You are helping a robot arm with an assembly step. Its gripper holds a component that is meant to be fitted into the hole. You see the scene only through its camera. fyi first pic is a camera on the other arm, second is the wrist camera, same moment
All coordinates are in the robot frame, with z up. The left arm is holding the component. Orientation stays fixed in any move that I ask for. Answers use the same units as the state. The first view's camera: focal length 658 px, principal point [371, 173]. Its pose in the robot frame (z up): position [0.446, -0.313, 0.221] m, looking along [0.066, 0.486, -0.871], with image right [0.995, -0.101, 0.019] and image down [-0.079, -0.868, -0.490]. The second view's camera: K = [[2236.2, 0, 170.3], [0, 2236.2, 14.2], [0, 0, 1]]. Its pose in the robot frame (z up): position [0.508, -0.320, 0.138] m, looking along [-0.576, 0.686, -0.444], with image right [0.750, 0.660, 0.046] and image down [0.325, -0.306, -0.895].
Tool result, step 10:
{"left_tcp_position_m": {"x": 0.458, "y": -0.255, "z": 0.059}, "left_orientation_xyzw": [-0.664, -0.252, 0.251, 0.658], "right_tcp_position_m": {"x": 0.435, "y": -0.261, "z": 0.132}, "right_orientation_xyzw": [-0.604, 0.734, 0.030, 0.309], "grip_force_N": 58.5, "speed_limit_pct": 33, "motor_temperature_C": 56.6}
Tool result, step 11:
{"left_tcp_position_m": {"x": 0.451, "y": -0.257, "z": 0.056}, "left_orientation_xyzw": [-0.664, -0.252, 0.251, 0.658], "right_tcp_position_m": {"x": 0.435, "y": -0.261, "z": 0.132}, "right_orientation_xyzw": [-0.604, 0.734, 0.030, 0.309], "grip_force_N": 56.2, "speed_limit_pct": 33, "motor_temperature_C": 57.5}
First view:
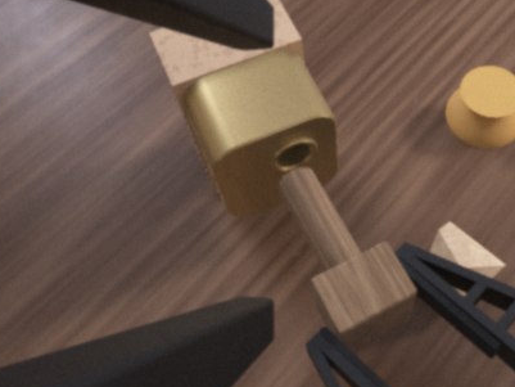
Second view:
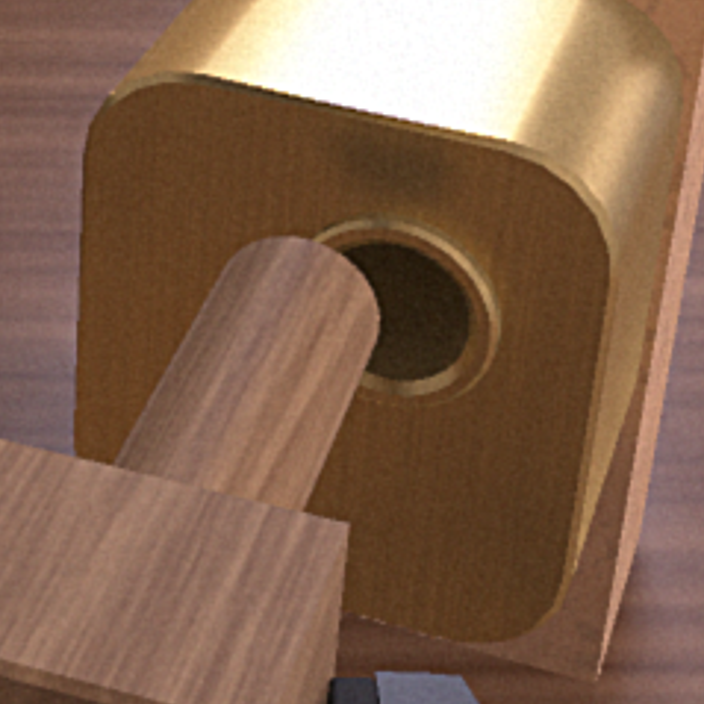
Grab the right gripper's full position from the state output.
{"x": 0.435, "y": -0.261, "z": 0.132}
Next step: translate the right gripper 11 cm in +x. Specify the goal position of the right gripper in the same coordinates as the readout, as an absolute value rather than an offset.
{"x": 0.545, "y": -0.261, "z": 0.132}
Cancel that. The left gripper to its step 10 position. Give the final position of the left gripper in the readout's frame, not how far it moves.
{"x": 0.458, "y": -0.255, "z": 0.059}
